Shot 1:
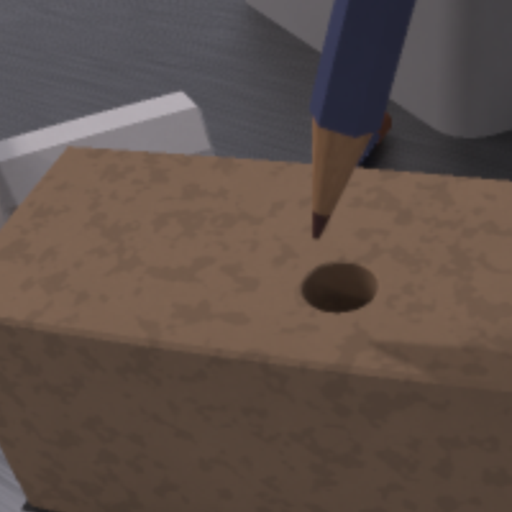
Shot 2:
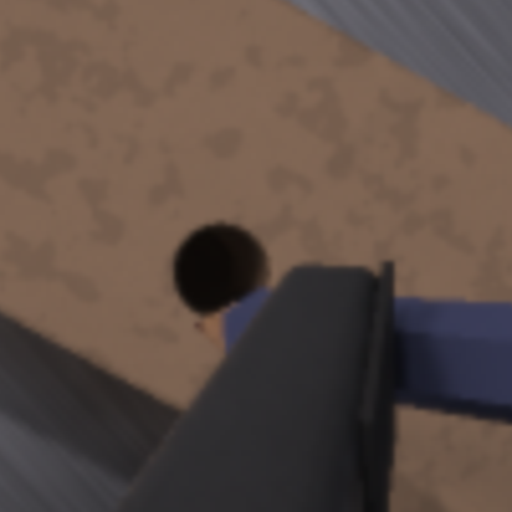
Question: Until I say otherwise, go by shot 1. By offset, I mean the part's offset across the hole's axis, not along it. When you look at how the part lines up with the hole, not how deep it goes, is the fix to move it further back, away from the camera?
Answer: Yes
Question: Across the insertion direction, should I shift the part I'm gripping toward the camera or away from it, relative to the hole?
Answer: I should shift it away from the camera.
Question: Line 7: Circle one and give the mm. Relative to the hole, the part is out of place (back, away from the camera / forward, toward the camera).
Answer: Forward, toward the camera, 5.4 mm
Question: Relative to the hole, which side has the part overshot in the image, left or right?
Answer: Left
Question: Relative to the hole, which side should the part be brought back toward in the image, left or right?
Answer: Right
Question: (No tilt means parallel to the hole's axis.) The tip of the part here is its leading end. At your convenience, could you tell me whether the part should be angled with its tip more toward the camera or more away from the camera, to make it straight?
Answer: Away
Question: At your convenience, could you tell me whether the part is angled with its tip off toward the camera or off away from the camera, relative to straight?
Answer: Toward
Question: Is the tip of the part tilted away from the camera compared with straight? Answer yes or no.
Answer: no
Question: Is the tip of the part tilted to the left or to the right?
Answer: The tip is tilted to the left.
